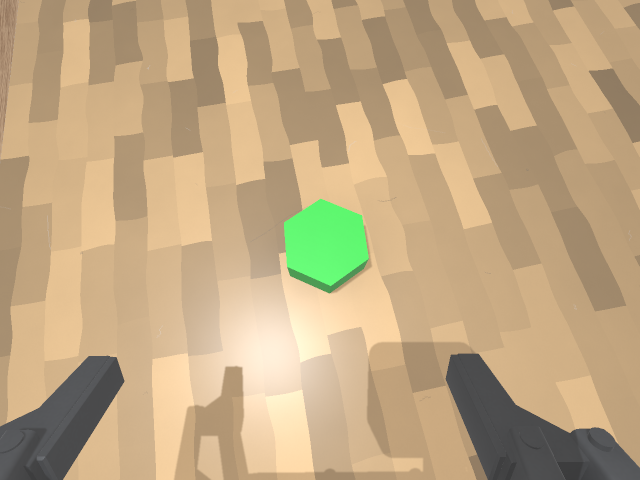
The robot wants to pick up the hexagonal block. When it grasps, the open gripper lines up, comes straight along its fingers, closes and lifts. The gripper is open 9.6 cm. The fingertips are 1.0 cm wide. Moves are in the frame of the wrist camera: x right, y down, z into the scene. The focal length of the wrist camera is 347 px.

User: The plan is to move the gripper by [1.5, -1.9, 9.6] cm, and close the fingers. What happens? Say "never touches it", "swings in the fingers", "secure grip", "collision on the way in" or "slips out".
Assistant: never touches it

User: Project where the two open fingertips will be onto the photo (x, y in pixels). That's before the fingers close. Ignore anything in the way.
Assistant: [243, 272] and [412, 271]

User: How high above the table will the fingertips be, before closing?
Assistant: 3.0 cm
